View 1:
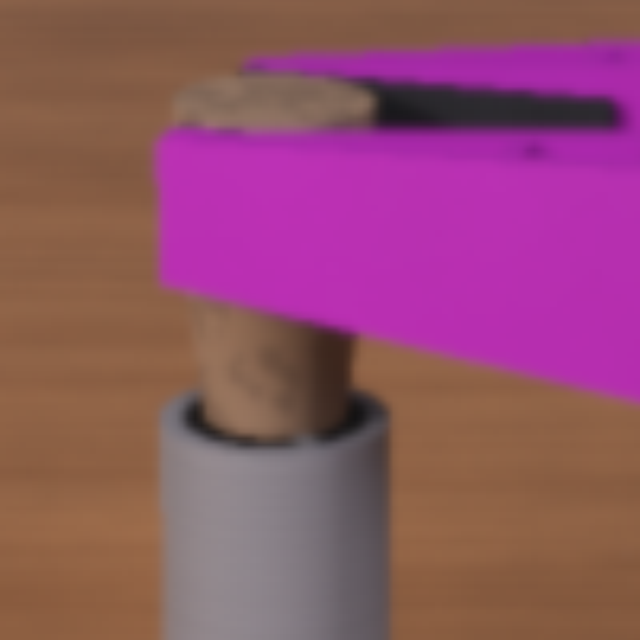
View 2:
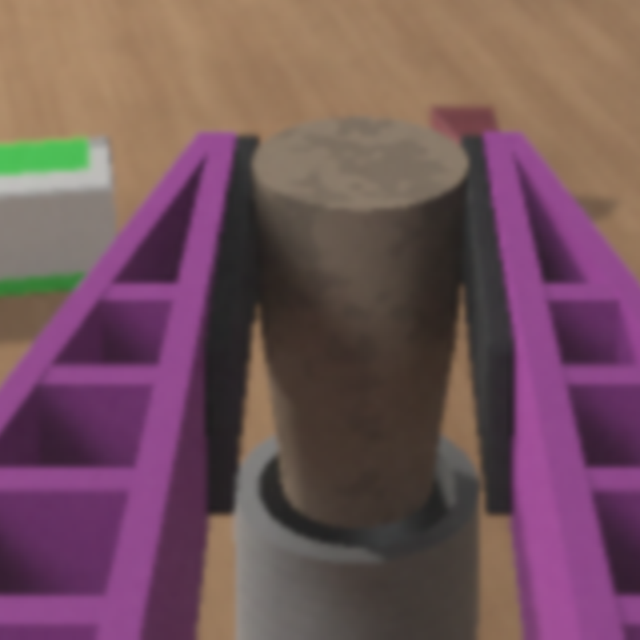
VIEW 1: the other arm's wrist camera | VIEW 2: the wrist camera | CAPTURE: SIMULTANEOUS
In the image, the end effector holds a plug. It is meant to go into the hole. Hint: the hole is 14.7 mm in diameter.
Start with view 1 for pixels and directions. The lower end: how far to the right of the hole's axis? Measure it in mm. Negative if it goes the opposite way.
0.0
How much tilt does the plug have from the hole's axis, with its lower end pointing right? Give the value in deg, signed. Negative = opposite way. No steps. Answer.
-0.1
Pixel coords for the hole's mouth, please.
(275, 415)
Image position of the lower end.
(275, 413)
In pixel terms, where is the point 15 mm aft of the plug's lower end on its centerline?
(274, 228)
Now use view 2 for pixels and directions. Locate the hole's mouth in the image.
(357, 484)
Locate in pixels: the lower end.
(357, 481)
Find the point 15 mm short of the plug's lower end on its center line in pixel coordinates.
(359, 292)
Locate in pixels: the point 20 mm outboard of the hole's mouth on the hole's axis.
(357, 230)
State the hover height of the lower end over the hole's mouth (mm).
0.2
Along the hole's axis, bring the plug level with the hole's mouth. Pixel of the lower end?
(357, 484)
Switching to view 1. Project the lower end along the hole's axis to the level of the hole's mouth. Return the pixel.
(275, 415)
